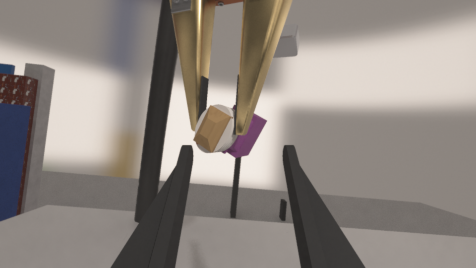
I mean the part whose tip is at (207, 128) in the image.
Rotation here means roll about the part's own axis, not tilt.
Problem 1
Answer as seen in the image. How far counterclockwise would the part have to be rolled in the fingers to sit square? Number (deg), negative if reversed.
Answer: 25.3

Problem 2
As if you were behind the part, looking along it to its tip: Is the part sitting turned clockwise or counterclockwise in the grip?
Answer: Counterclockwise
